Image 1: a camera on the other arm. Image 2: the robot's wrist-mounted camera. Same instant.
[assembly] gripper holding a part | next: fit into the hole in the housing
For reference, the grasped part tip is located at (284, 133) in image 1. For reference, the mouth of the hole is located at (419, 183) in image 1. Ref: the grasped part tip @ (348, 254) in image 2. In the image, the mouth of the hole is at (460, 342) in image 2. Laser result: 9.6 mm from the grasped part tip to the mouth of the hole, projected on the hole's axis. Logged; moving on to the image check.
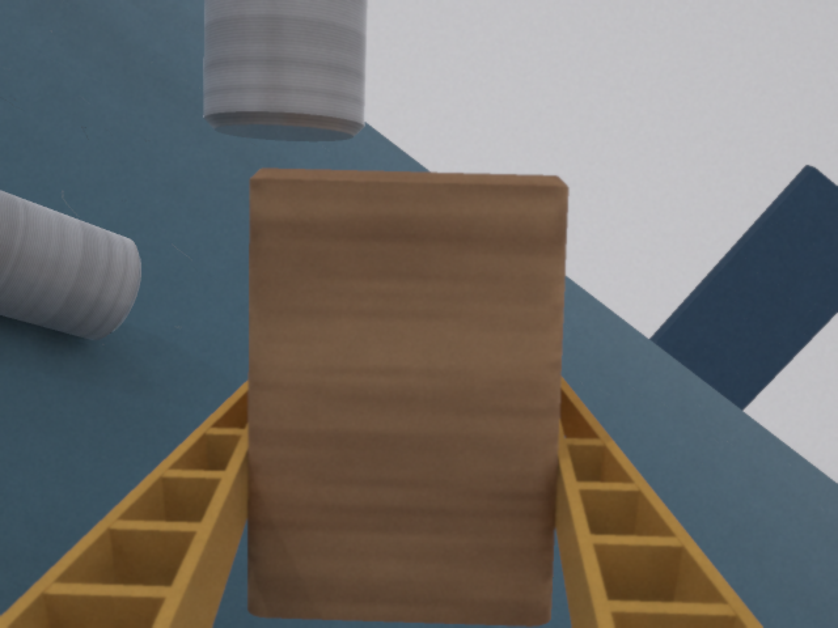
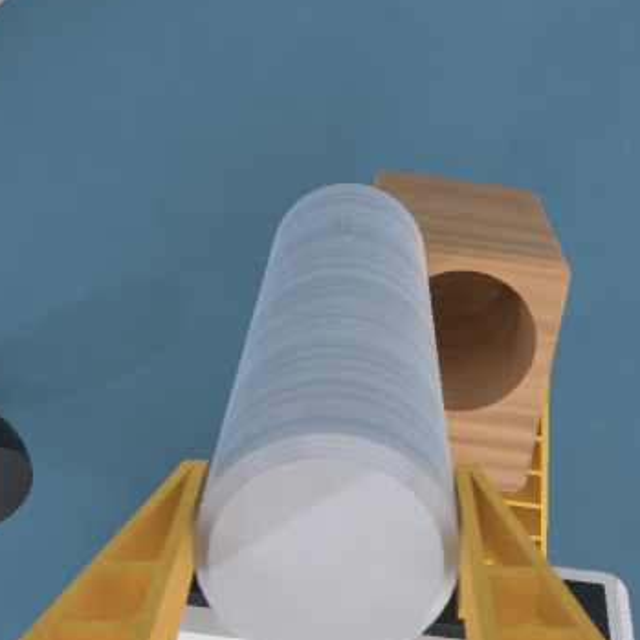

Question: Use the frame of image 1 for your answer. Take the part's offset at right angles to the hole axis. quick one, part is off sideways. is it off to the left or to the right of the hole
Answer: to the left
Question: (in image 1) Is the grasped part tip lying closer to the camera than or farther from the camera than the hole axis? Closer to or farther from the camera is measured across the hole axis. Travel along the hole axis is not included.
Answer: Farther
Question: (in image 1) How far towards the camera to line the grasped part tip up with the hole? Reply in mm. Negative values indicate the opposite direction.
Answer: 22
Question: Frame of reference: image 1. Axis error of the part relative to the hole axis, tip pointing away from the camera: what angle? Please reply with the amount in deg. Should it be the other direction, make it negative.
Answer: -1
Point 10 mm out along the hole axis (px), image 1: (421, 123)
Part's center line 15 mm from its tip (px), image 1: (286, 52)
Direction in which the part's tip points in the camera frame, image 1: [-0.03, 1.00, 0.08]
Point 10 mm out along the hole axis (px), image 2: (462, 360)
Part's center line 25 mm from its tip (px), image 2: (345, 294)
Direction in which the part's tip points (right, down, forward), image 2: [0.01, -0.39, 0.92]
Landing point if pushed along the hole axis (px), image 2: (350, 240)
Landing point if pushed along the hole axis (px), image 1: (284, 185)
